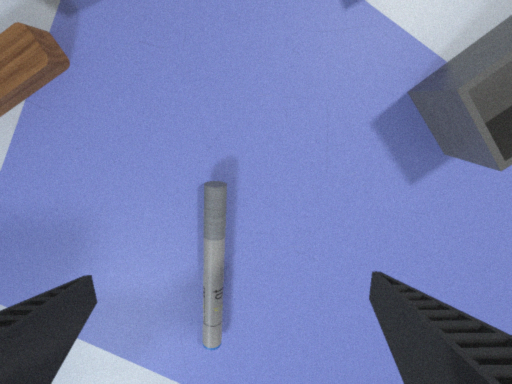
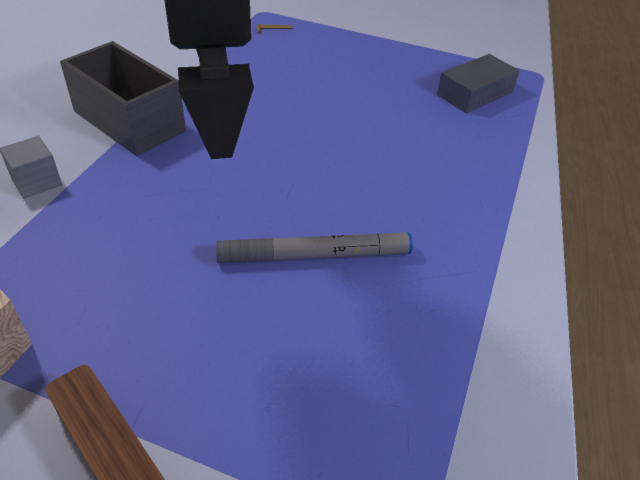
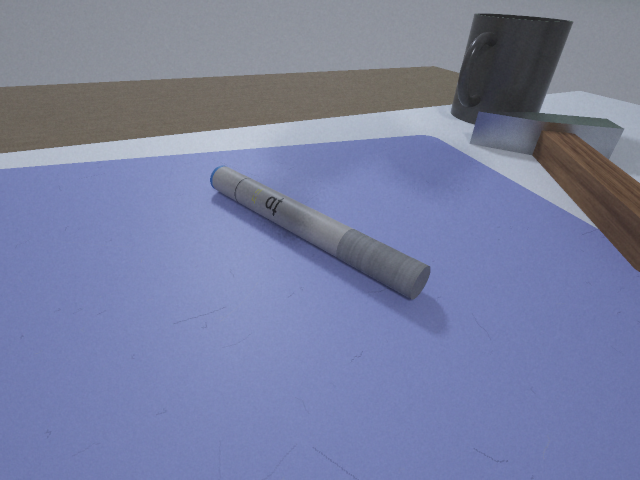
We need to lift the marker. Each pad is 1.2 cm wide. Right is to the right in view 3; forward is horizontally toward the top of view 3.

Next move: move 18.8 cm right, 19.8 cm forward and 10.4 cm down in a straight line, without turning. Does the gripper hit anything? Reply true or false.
true
